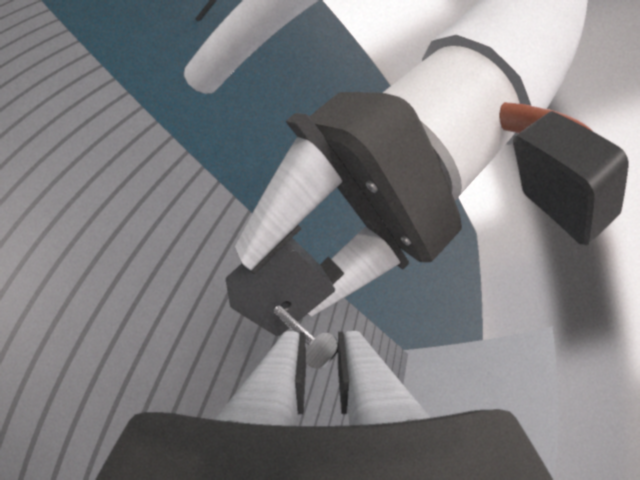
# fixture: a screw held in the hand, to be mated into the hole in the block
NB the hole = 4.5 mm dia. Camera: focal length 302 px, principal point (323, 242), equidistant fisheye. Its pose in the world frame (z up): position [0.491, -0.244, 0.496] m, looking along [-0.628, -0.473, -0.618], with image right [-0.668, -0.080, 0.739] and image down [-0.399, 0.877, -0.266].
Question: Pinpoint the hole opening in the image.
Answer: (286, 305)
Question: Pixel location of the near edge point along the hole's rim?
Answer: (284, 302)
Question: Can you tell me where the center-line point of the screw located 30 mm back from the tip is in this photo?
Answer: (323, 352)
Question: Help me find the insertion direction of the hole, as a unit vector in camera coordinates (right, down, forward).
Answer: [-0.36, -0.49, 0.80]
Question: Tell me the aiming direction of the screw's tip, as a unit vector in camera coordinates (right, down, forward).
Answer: [-0.66, -0.41, 0.63]
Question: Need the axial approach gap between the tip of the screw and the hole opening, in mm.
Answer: 0.8 mm
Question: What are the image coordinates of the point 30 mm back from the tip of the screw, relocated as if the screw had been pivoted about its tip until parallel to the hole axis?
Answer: (298, 363)
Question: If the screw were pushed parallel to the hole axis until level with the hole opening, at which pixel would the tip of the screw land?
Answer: (277, 308)
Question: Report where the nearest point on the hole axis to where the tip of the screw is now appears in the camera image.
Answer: (286, 306)
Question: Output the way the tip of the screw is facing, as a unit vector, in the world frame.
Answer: [0.21, -0.61, -0.77]
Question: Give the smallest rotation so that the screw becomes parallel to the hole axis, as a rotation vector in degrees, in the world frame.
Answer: [-13, 11, -12]
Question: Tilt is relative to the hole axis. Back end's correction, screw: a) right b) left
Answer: b
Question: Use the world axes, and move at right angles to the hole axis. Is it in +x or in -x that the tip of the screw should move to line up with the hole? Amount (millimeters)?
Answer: -x, 2.8 mm
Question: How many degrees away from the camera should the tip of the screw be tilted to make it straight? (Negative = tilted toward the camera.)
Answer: 5°
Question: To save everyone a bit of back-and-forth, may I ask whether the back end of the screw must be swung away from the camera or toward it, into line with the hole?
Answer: Toward
